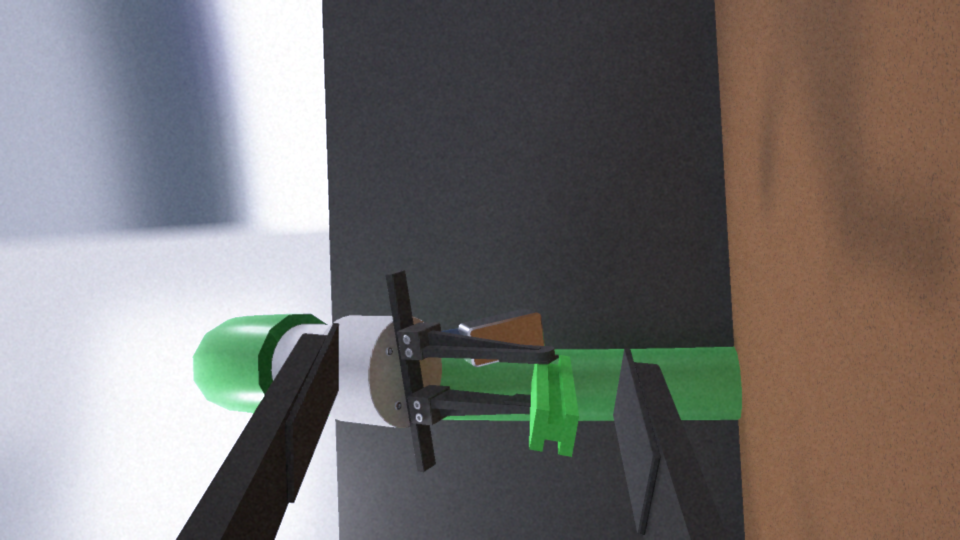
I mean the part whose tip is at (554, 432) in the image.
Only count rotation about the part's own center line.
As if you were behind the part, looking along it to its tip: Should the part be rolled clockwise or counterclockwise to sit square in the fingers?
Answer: clockwise
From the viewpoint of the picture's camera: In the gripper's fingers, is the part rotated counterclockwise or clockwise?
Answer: clockwise
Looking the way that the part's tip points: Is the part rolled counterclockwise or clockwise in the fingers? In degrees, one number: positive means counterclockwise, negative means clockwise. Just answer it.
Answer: 17
